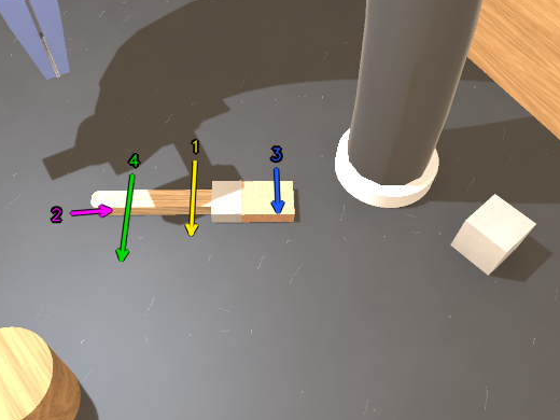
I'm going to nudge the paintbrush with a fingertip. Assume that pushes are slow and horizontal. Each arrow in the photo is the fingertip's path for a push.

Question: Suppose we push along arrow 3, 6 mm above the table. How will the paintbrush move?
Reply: It slides, and turns clockwise by about 20° (seen from above).
